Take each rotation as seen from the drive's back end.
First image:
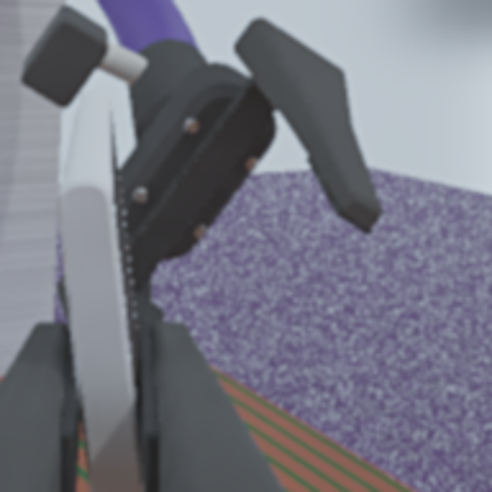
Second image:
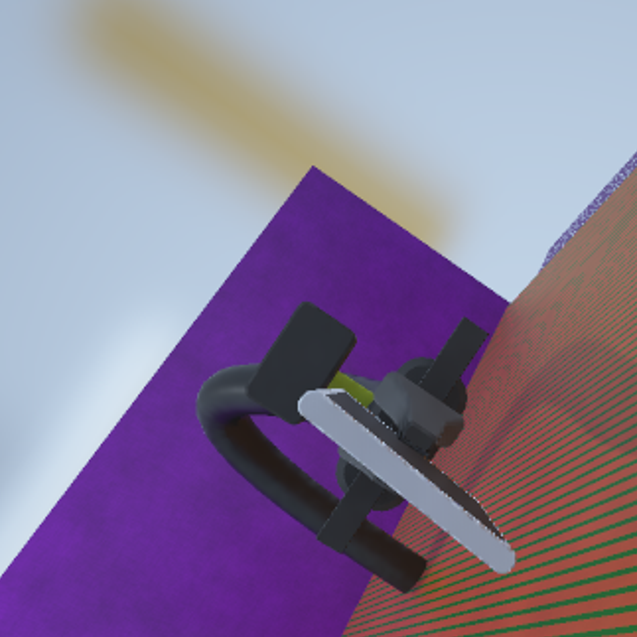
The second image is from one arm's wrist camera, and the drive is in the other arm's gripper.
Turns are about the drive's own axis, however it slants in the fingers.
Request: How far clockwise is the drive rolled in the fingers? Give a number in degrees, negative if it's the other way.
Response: -6
